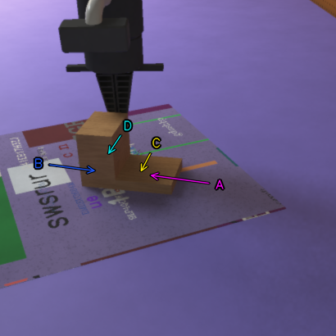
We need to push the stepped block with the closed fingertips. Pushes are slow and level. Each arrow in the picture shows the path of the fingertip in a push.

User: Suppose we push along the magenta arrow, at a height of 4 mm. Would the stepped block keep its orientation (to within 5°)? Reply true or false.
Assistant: true
